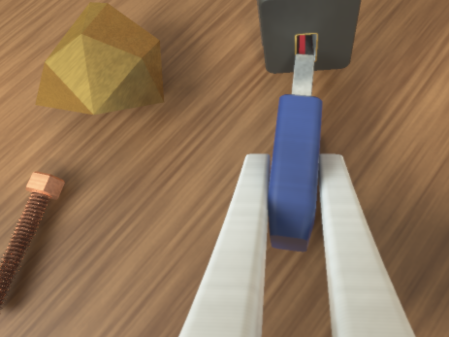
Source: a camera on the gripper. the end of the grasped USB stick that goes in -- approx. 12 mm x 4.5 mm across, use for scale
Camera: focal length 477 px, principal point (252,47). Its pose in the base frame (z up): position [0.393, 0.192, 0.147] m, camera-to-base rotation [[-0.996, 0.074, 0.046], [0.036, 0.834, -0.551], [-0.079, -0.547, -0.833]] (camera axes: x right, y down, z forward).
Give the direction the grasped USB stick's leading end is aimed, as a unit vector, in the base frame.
[-0.17, -0.98, -0.01]
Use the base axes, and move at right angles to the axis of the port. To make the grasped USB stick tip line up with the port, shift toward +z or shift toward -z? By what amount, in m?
0.0044 m +z
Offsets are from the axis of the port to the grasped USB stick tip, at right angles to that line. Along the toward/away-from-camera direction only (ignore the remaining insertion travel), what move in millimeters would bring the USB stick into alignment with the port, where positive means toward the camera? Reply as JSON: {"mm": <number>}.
{"mm": 4.4}
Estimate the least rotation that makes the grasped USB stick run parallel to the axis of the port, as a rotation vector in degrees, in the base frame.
[0, 0, 10]
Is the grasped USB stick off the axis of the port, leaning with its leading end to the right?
Yes
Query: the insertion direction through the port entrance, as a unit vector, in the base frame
[0.00, -1.00, 0.00]
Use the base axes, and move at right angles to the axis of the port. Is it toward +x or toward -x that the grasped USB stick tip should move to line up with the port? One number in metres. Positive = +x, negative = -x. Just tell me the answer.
-0.0005
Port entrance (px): (306,48)
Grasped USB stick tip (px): (304,67)
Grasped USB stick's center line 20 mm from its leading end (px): (297,142)
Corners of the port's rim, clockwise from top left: (296,35), (316,33), (315,61), (296,62)
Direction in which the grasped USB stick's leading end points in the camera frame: [0.14, -0.83, 0.54]
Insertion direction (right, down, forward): [-0.04, -0.83, 0.55]
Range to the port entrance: 11.7 cm
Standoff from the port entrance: 0.0025 m
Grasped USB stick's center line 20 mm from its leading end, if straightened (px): (313,143)
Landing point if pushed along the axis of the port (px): (303,58)
